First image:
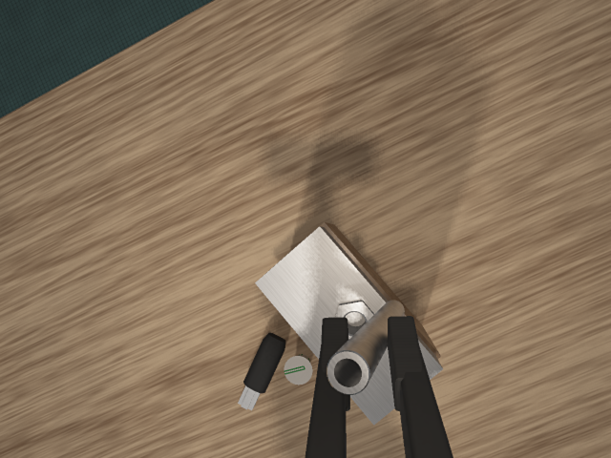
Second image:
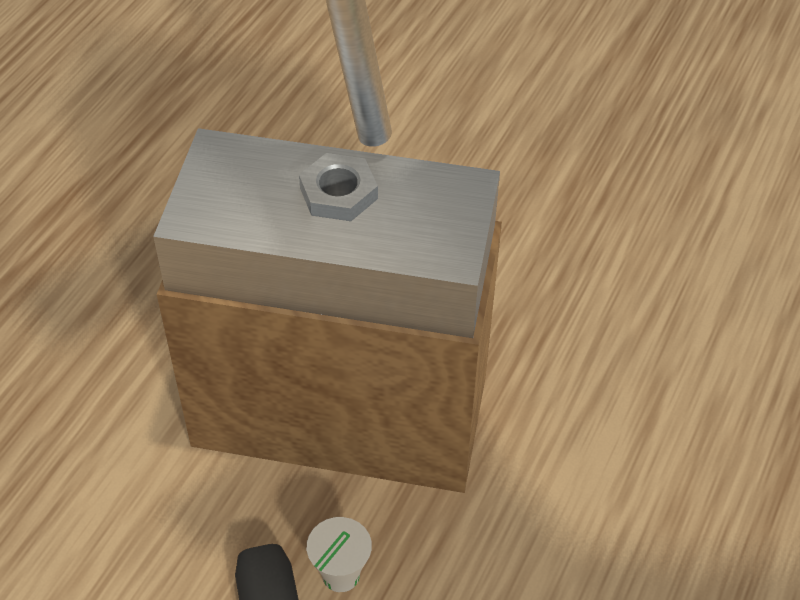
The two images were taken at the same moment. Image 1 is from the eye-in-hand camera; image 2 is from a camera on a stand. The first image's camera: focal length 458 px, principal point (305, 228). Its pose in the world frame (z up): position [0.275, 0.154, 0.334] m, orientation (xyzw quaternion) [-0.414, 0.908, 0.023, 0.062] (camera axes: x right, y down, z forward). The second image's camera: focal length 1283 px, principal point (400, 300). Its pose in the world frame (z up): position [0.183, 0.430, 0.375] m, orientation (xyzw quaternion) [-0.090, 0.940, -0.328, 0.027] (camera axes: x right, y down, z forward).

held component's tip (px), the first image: (393, 310)
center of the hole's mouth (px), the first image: (354, 323)
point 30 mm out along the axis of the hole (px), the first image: (352, 338)
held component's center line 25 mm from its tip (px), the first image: (388, 317)
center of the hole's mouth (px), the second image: (338, 180)
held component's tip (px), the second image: (374, 133)
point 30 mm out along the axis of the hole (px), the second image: (334, 101)
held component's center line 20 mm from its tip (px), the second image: (364, 84)
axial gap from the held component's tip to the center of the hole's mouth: 1.8 mm
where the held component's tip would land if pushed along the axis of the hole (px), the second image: (374, 138)
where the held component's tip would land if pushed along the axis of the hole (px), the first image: (393, 310)
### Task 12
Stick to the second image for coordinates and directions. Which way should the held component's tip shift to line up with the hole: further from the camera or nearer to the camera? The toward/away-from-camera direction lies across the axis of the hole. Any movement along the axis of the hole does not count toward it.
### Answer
nearer
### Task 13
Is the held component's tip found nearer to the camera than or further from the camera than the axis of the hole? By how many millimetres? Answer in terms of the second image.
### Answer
16.5 mm further
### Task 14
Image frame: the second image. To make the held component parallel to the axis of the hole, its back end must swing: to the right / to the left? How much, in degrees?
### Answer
8° right
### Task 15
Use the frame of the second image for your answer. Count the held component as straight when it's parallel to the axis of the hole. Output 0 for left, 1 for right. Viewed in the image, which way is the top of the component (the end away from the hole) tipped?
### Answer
0
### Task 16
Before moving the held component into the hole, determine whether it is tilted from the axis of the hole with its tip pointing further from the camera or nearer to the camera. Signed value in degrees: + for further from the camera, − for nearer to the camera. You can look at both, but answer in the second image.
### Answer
3
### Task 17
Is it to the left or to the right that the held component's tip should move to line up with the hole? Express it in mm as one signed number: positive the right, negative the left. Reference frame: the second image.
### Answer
-10.8
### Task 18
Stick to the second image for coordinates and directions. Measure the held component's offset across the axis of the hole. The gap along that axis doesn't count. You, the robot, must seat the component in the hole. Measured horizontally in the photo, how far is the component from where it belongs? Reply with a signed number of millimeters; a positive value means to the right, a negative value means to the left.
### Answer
+10.8 mm
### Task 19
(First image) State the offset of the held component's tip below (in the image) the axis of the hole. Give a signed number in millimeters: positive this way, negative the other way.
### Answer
-7.0
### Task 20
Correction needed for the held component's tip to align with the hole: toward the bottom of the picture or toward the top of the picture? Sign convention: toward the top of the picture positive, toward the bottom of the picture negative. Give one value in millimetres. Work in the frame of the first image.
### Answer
-7.0
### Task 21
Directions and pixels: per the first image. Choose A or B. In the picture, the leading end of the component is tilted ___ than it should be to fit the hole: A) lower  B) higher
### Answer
A
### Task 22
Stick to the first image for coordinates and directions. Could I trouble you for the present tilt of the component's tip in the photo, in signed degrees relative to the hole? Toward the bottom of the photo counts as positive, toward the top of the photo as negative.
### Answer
+3°
